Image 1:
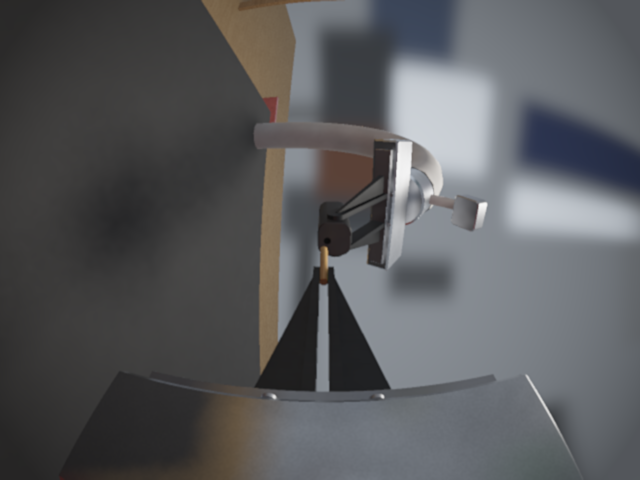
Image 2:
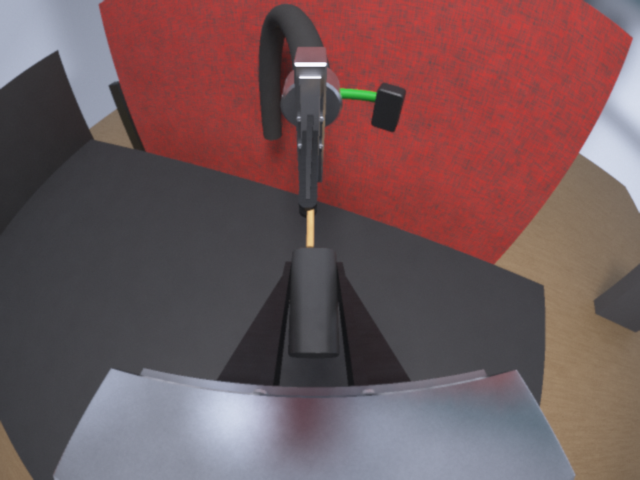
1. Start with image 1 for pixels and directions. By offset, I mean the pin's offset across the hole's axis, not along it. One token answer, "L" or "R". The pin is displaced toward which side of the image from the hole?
L
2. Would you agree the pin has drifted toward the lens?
No
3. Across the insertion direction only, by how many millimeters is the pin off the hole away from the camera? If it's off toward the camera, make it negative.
+2 mm
